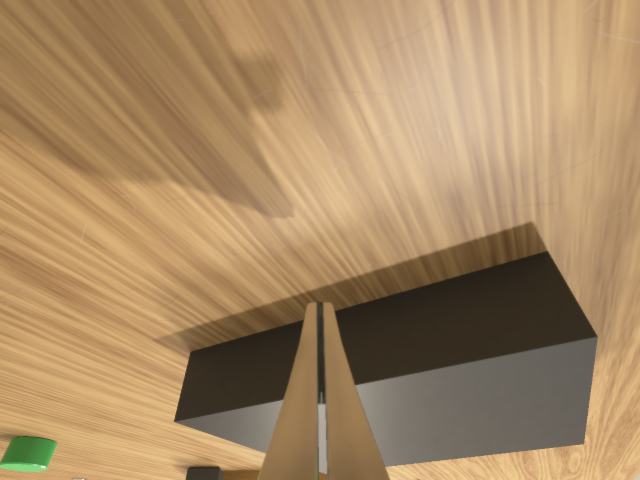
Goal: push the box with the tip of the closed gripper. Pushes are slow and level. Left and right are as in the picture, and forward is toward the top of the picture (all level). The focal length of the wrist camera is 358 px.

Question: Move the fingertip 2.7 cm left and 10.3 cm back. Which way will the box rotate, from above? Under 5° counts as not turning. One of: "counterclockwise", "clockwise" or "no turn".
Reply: counterclockwise
